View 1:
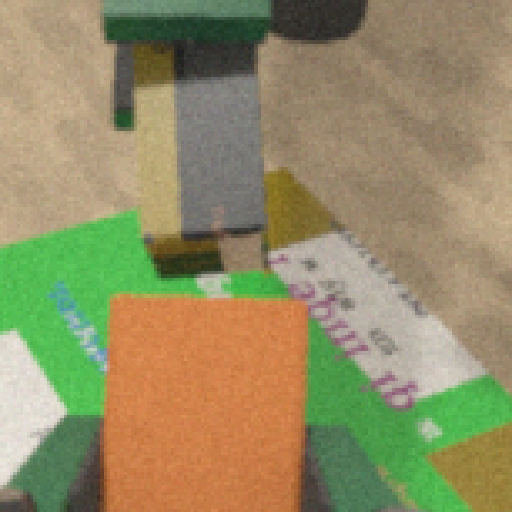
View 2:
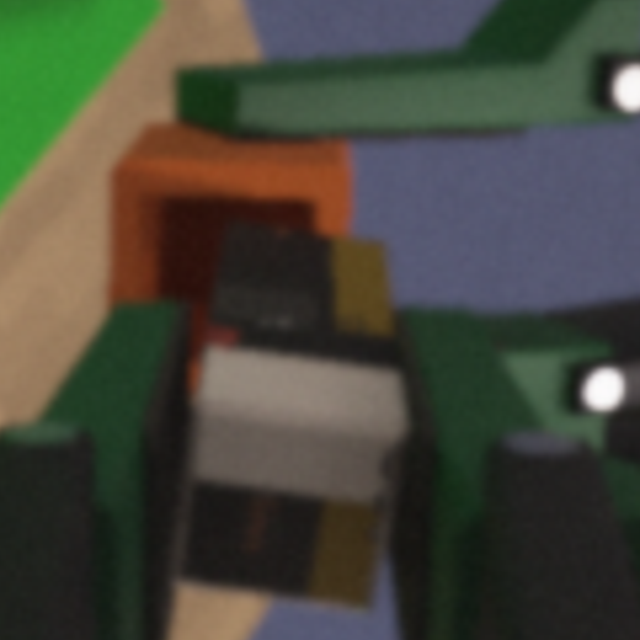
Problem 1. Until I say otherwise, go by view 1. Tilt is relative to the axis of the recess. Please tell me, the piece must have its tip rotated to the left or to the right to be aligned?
To the left.

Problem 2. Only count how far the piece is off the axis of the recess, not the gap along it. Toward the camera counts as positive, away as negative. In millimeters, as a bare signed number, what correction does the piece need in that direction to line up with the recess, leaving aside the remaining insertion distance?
-7.7
